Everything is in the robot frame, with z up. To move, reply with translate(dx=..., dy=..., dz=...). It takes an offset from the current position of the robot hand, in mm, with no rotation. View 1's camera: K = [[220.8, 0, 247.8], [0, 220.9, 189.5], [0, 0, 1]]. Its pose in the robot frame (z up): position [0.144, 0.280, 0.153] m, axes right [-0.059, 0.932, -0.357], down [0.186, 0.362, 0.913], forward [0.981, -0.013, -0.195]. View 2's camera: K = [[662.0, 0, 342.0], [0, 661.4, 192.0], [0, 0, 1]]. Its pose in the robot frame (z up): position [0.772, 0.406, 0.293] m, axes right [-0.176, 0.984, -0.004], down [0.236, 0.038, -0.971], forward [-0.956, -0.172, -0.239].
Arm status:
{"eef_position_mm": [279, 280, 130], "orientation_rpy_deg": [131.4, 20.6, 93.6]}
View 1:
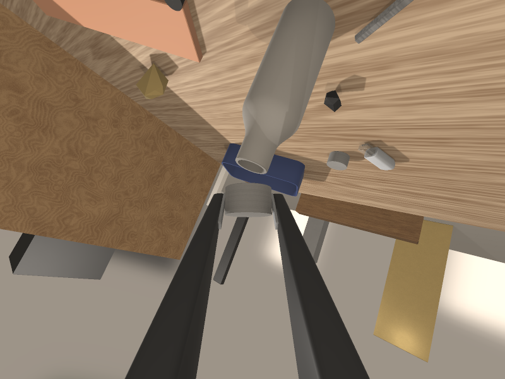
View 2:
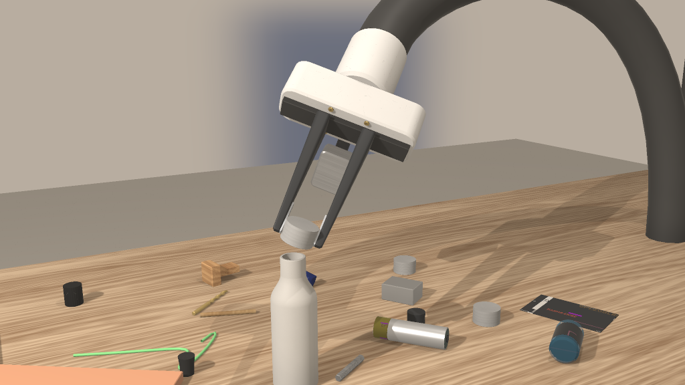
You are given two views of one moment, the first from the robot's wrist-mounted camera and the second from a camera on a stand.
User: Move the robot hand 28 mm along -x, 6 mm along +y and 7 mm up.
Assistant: translate(dx=-28, dy=6, dz=7)
